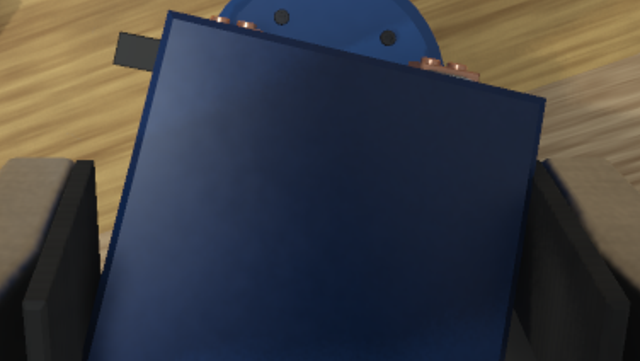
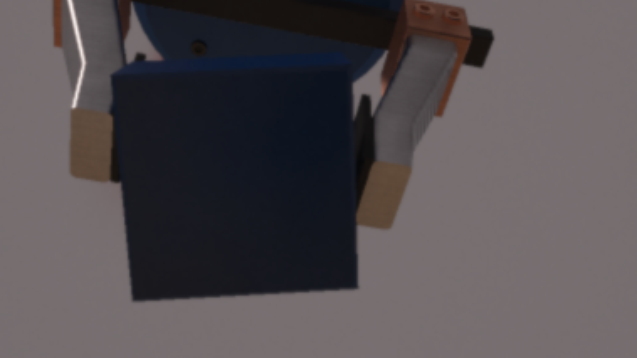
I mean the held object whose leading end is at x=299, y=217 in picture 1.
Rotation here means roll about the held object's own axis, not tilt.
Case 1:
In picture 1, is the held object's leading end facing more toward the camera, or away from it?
away
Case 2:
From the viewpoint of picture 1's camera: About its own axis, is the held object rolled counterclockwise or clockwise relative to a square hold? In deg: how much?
clockwise, 13.1°
